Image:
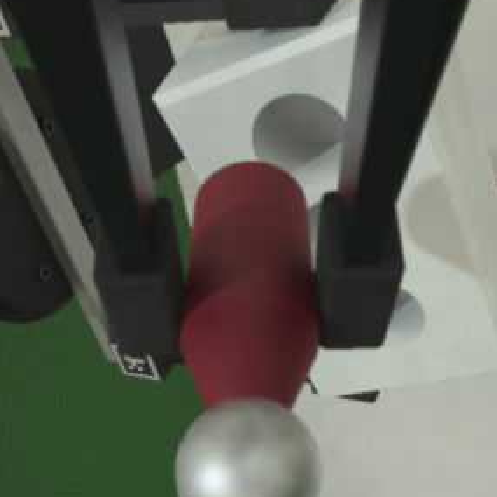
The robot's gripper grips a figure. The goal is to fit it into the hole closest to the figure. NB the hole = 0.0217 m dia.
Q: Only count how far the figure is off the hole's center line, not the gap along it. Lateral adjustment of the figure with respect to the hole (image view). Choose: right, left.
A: Right
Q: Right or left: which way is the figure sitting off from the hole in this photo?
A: left
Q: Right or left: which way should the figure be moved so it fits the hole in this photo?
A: right
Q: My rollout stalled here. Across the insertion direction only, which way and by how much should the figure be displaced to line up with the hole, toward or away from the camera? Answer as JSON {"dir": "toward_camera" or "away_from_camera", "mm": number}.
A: {"dir": "away_from_camera", "mm": 4.8}
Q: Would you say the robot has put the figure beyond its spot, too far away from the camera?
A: No
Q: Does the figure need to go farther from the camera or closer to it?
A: Farther from the camera, by 4.8 mm.
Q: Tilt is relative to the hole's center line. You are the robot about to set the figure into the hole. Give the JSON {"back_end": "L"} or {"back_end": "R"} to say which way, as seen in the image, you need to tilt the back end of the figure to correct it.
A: {"back_end": "L"}
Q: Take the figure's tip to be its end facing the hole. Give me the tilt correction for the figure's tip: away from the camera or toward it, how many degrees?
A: Toward the camera, 5°
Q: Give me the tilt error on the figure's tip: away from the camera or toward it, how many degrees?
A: Away from the camera, 5°
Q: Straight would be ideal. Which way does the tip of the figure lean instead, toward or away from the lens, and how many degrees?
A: Away from the lens, 5°
